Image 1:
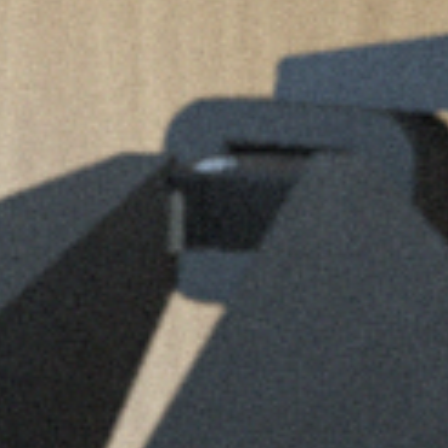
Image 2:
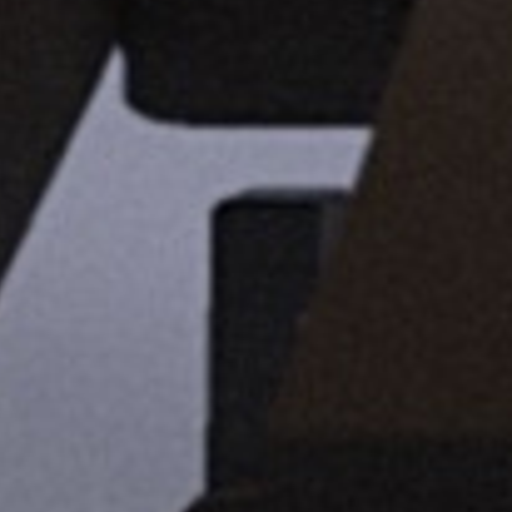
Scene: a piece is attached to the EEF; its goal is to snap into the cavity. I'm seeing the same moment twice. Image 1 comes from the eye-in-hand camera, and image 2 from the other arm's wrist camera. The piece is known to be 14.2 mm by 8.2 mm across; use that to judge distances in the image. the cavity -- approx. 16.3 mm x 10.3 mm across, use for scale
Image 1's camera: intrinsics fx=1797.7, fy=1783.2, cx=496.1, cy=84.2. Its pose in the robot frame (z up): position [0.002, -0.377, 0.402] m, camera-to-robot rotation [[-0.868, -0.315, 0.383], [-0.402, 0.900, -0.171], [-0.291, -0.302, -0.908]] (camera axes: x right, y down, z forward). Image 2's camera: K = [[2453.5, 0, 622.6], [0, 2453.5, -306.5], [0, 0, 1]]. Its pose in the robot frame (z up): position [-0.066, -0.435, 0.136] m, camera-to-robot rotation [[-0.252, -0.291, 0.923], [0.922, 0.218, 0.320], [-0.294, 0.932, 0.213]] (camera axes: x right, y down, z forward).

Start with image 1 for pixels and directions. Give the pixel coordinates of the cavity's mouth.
(287, 188)
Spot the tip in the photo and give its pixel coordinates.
(268, 191)
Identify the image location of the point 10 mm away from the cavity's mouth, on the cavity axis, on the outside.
(254, 193)
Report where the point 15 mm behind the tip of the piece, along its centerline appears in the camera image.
(253, 201)
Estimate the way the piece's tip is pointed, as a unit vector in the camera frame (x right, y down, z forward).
[-0.02, -0.01, 1.00]
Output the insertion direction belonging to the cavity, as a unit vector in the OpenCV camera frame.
[0.27, 0.01, 0.96]
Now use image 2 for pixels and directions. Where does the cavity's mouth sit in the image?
(290, 56)
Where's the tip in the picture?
(284, 192)
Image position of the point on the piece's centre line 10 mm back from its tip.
(282, 328)
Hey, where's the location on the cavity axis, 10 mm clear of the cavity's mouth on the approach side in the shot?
(293, 182)
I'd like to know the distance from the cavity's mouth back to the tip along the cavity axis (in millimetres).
10.0
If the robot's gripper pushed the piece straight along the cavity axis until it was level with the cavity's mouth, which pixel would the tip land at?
(281, 63)
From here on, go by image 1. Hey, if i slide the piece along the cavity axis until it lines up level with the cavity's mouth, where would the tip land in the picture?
(301, 186)
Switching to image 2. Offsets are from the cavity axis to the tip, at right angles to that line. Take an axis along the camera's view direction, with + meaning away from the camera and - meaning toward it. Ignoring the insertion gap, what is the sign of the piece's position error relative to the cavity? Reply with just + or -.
-
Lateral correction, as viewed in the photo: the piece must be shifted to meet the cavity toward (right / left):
Right
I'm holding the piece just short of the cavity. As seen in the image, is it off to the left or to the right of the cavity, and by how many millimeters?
To the left, 0.7 mm
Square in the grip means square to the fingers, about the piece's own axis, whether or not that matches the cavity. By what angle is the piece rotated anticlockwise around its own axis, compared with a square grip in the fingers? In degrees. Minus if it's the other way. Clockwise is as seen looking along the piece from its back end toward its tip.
0
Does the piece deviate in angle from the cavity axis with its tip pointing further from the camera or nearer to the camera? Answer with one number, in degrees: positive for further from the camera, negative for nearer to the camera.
+17
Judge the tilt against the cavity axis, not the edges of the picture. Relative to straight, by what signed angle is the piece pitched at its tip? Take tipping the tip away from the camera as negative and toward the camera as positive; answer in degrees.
-17°
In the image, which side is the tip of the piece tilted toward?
Right
